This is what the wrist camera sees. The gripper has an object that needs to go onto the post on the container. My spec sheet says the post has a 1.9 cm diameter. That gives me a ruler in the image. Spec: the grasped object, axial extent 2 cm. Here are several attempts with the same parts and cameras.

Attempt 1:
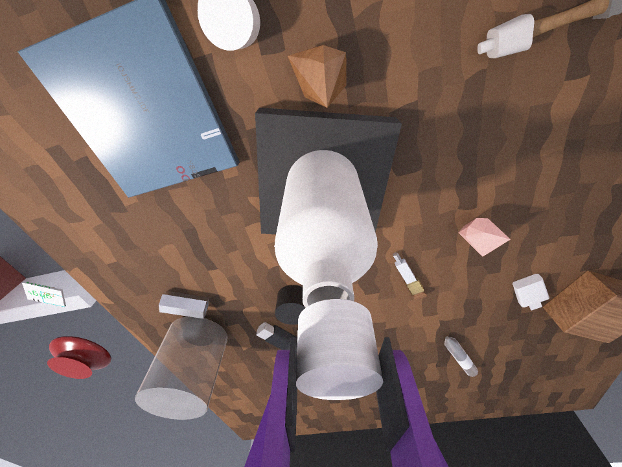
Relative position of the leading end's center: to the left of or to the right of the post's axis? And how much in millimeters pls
1.8 mm right
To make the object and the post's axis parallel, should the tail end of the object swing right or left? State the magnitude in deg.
0°
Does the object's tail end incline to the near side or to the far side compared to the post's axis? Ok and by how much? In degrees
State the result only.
5° to the far side
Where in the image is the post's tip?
[328, 300]
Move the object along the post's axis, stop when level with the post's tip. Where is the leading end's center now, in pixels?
[333, 300]
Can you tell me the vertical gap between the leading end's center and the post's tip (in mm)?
8.6

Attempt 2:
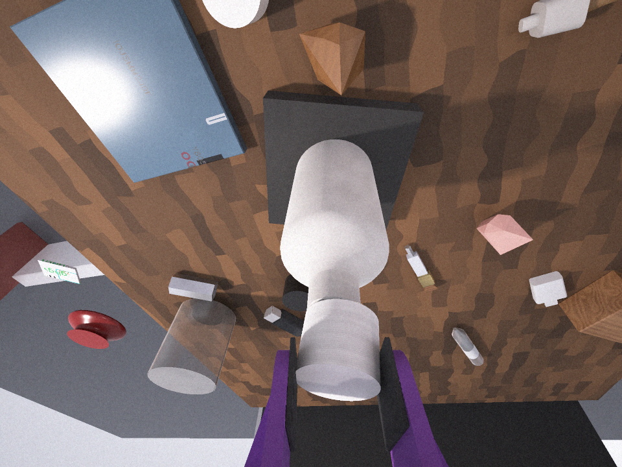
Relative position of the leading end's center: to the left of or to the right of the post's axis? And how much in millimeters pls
2.6 mm right
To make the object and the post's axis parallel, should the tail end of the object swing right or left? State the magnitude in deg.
5° right
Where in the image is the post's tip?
[333, 313]
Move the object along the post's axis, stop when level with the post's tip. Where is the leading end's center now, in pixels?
[341, 313]
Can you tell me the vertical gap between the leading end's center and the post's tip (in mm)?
2.8

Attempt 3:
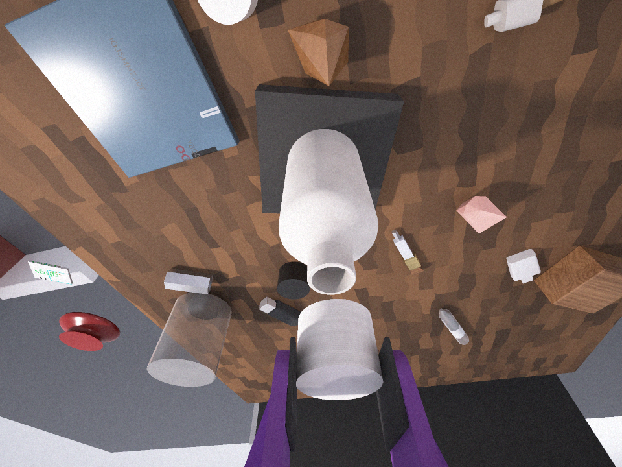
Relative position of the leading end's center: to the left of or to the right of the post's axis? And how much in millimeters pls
0.0 mm
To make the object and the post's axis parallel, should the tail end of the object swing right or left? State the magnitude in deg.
0°
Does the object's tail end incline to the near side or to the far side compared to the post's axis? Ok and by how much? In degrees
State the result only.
0°
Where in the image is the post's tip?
[331, 280]
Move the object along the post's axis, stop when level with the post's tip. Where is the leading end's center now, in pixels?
[331, 280]
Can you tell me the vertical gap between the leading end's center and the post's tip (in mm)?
17.2

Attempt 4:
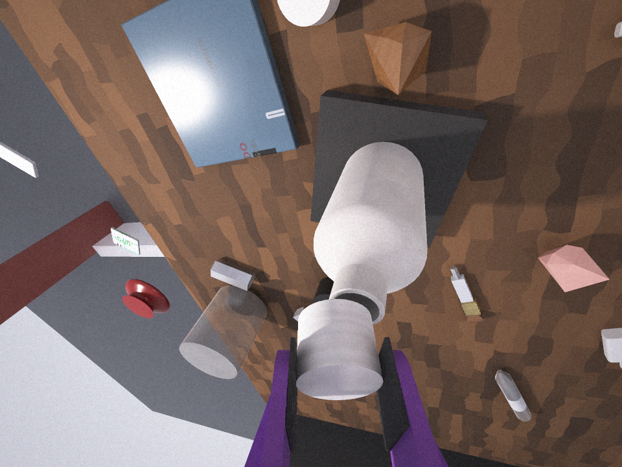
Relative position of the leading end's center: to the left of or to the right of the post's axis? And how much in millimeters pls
6.0 mm left
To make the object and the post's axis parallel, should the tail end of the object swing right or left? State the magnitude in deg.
16° left
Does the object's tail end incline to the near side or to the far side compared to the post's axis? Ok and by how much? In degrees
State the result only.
2° to the far side
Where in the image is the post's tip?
[355, 308]
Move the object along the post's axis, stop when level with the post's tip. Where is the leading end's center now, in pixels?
[336, 311]
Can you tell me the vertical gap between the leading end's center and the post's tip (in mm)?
3.5

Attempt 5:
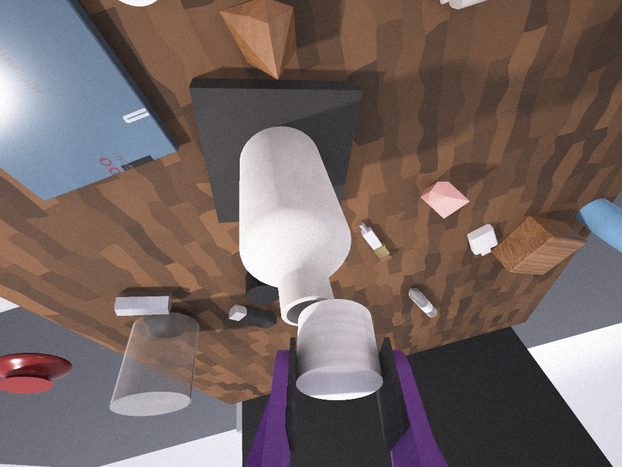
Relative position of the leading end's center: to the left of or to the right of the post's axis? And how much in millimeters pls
7.9 mm right
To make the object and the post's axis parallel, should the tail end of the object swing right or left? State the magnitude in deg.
10° right
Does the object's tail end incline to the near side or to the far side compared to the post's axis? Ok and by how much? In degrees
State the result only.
6° to the near side
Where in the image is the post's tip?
[309, 312]
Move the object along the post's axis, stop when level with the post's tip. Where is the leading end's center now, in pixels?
[332, 310]
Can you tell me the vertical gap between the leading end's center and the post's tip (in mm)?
3.5

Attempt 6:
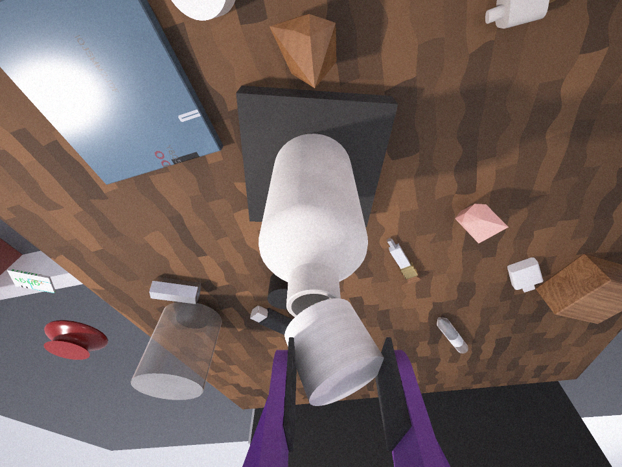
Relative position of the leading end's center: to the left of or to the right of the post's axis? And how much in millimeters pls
1.7 mm right
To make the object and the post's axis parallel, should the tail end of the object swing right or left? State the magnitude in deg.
23° left
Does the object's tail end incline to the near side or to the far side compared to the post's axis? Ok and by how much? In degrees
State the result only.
1° to the far side
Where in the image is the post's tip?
[313, 307]
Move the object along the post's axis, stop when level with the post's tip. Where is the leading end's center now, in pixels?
[318, 309]
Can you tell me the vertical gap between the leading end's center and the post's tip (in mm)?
4.9
